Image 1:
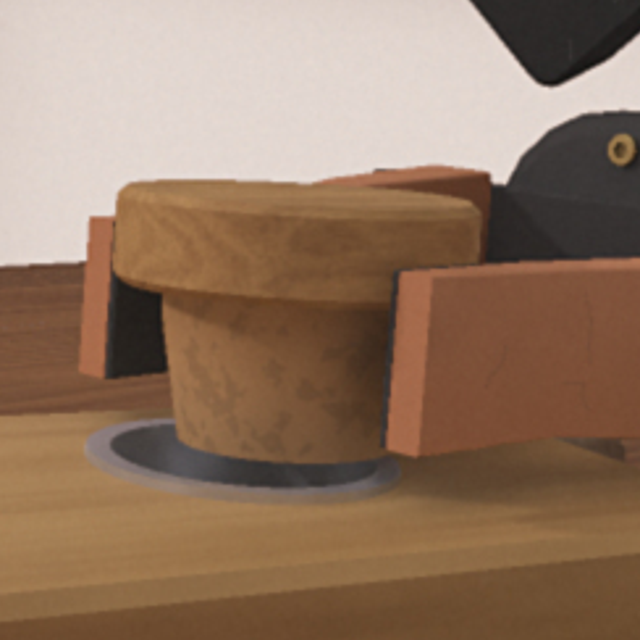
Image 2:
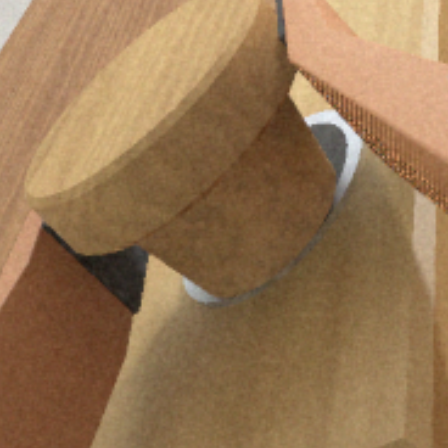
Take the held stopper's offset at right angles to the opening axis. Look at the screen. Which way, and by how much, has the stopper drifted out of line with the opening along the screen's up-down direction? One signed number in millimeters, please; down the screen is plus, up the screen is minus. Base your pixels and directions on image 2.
+2.7 mm

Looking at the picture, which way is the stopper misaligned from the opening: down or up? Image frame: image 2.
Down

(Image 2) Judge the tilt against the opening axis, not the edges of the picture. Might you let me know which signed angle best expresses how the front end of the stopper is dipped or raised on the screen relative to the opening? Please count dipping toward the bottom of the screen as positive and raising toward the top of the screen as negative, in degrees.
+2.4°

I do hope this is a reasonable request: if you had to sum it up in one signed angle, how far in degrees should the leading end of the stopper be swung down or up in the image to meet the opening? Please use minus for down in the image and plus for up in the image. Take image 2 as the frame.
+2.4°

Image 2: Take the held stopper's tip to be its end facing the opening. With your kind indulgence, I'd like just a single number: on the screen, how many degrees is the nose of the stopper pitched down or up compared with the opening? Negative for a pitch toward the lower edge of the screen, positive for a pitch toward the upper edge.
-2.4°

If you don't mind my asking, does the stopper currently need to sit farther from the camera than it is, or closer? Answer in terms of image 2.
farther

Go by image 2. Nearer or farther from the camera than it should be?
nearer
